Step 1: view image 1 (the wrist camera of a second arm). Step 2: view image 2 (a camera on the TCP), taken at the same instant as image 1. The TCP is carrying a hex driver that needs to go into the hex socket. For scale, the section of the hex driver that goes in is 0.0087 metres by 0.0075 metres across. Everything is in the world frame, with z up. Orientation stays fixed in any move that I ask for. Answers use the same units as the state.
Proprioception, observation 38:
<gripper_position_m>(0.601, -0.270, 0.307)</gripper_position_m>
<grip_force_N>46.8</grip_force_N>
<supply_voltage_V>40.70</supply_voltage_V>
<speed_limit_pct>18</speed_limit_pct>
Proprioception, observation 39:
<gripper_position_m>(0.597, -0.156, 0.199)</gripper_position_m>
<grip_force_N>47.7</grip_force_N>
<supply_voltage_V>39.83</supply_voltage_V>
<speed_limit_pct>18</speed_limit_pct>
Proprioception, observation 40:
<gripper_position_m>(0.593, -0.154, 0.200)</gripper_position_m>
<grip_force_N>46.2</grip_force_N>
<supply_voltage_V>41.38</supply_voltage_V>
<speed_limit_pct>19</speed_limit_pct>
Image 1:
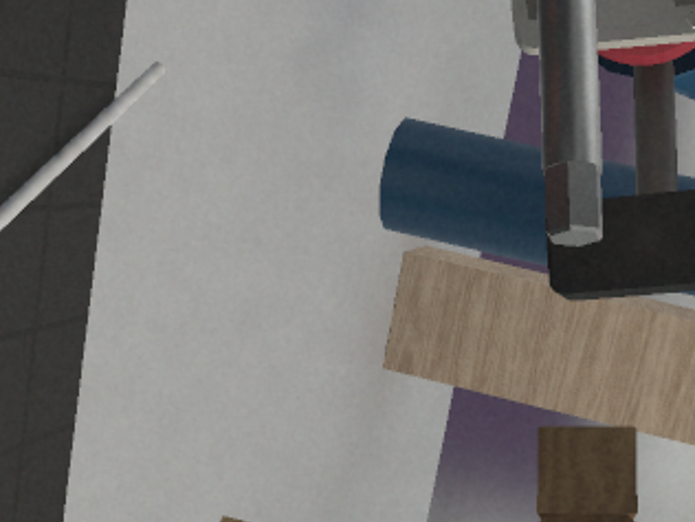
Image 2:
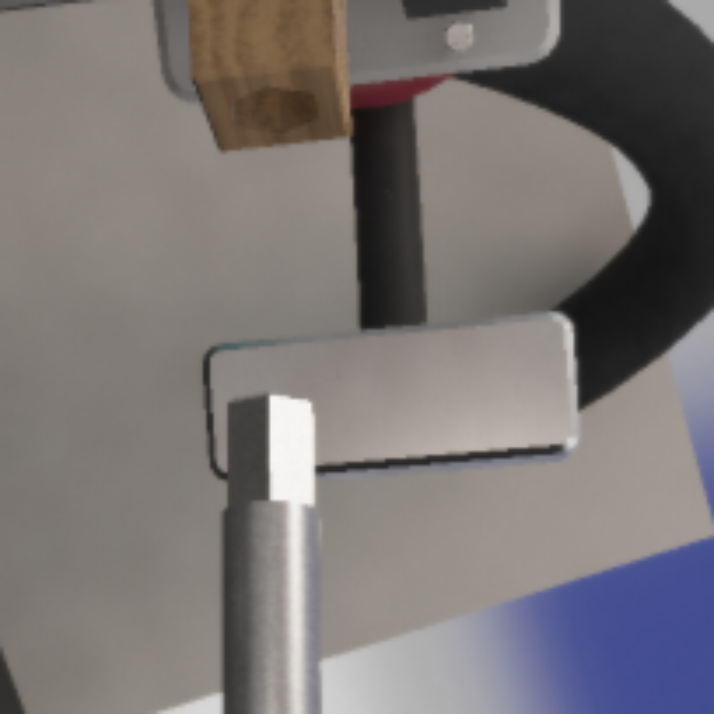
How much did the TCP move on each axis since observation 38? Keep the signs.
(-0.008, 0.116, -0.107)
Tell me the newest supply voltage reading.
41.38 V
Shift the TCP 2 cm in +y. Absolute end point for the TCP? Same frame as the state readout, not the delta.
(0.593, -0.134, 0.200)
